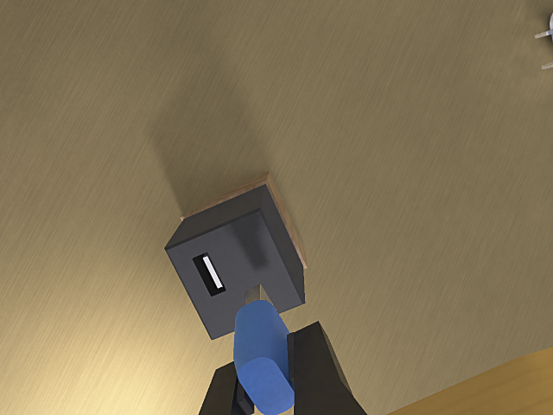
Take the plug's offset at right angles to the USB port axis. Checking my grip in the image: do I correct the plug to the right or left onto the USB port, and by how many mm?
Left, 16 mm

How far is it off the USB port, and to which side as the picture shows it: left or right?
16 mm to the right

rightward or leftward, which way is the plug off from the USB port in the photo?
rightward

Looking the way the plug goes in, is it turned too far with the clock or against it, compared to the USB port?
Against it

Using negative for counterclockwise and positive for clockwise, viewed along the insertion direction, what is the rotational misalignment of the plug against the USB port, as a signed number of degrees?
-5°

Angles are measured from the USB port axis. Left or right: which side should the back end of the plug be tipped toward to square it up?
Left

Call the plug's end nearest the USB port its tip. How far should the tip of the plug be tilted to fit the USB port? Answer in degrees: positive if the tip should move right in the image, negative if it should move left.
+4°

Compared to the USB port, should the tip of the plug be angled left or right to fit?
Right.

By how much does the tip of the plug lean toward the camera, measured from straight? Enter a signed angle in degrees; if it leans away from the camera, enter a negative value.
2°

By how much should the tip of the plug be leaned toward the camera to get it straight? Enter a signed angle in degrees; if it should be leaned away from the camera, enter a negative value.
-2°

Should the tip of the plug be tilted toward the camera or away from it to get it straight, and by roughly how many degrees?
Away from the camera, 2°
